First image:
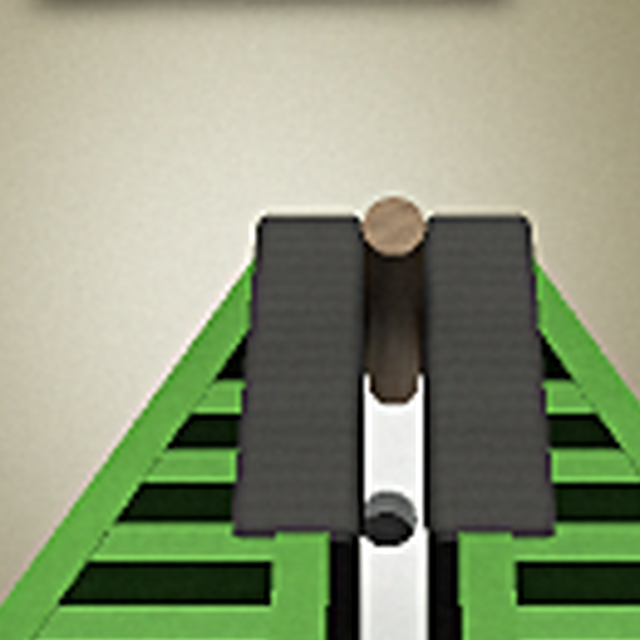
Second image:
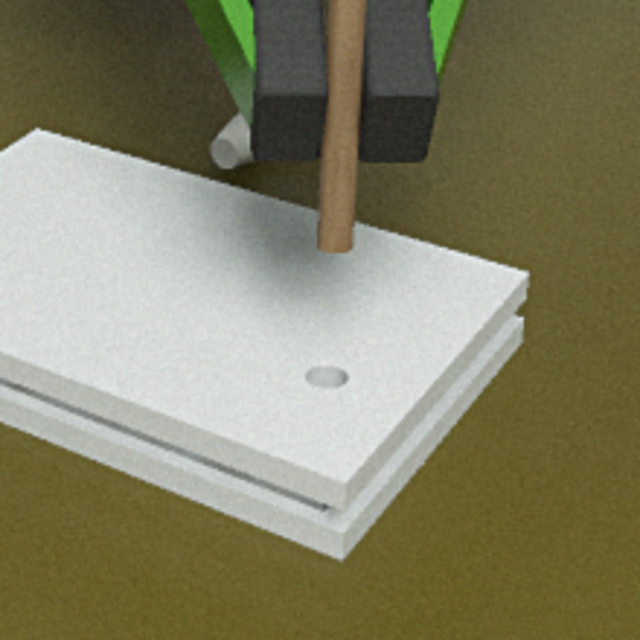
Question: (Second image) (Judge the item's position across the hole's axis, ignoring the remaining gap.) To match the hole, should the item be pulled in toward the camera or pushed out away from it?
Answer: Pushed out
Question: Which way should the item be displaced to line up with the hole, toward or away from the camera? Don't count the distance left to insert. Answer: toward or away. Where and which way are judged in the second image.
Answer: away
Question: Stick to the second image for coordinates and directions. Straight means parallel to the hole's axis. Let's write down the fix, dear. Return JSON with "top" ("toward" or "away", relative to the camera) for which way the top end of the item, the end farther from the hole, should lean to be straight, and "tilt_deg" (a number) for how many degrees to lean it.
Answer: {"top": "toward", "tilt_deg": 10}
